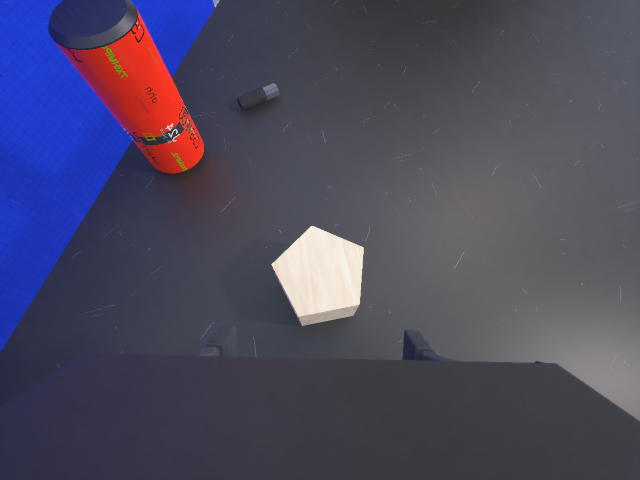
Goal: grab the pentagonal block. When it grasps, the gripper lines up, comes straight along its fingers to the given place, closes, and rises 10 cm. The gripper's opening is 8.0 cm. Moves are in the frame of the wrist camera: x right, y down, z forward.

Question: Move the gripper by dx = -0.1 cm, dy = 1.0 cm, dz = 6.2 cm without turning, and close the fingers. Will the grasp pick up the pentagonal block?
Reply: No.

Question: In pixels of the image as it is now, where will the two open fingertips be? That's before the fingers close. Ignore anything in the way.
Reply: [259, 327] and [377, 330]

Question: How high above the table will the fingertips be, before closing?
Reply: 3.7 cm
